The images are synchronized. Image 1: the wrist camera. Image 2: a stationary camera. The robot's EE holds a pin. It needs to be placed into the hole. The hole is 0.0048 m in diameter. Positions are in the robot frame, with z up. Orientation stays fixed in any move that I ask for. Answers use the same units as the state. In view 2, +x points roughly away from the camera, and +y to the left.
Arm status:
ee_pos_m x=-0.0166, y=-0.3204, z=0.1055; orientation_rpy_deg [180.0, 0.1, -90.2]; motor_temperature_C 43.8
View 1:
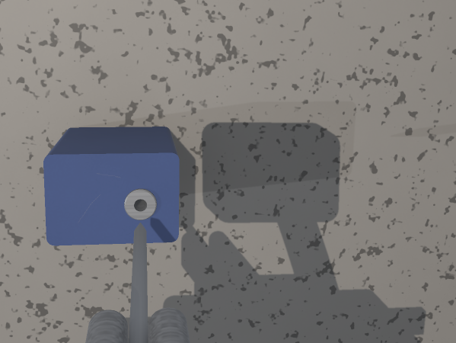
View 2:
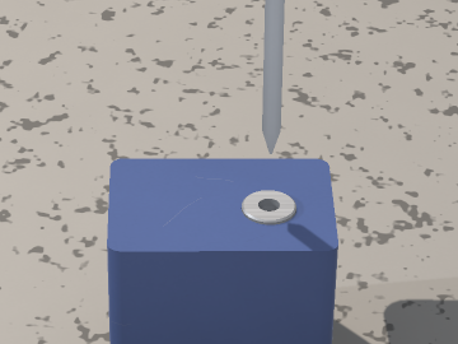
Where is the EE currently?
x=-0.0166, y=-0.3204, z=0.1055
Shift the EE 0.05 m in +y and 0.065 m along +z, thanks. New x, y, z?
x=-0.0166, y=-0.2704, z=0.1705
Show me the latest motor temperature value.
43.8 C
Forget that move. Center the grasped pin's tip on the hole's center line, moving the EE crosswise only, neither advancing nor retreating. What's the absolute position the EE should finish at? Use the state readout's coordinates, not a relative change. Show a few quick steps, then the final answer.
Now at x=-0.0166, y=-0.3204, z=0.1055
Move by x=0.0002, y=0.0000, z=0.0000
x: -0.0166 + 0.0002 = -0.0164
y: -0.3204 + 0.0000 = -0.3204
z: 0.1055 + 0.0000 = 0.1055
=> x=-0.0164, y=-0.3204, z=0.1055
